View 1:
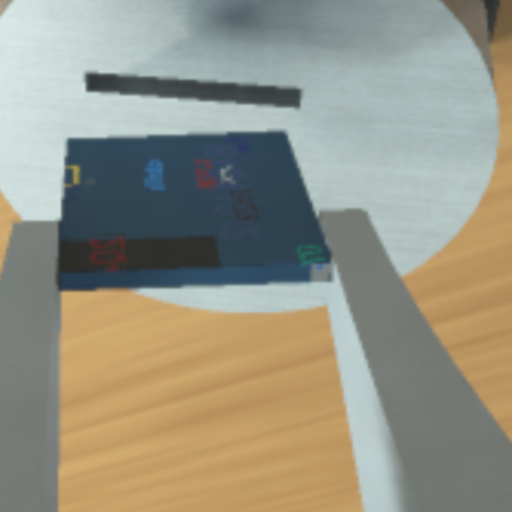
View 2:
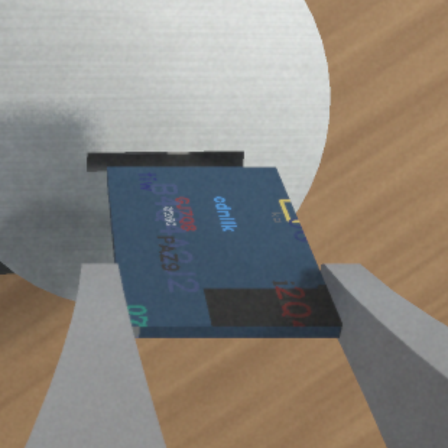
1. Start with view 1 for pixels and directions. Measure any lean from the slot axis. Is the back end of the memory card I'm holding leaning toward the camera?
Yes.
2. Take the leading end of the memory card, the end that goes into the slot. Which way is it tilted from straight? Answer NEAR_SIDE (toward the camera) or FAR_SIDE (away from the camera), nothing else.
FAR_SIDE
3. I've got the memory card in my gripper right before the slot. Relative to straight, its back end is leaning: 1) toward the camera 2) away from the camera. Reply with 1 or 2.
1
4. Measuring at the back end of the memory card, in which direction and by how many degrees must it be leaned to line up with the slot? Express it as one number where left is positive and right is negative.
+6°
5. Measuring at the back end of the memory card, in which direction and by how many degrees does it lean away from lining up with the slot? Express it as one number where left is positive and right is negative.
-6°
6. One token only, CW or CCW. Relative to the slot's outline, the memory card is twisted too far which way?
CCW
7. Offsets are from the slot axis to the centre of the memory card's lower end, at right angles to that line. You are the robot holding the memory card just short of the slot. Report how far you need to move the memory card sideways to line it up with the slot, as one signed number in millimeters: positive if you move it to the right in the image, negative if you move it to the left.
+0.9 mm
